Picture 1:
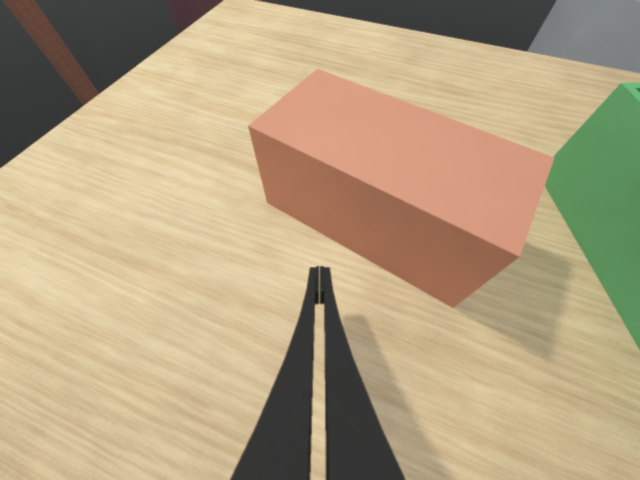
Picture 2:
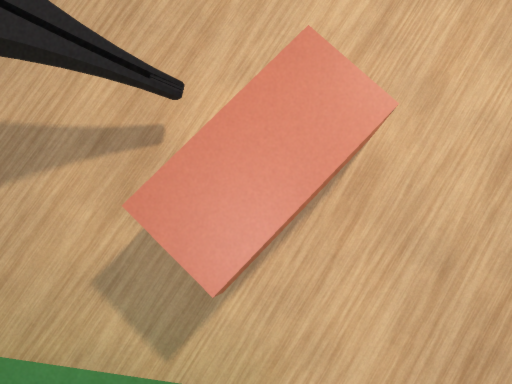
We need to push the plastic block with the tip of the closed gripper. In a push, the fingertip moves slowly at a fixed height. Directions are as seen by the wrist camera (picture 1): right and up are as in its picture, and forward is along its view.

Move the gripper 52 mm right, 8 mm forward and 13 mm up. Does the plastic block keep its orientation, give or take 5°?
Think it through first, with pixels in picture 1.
The push goes from [319, 272] to [443, 238].
In picture 1, it goes mostly right.
The center of mass is at [383, 184].
The push's line passes below the center of mass.
Pushing right, below the center of mass, turns it counterclockwise.
Answer: No.

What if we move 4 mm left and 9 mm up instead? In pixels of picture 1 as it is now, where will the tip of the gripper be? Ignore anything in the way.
[308, 249]

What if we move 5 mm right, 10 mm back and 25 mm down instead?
[333, 343]
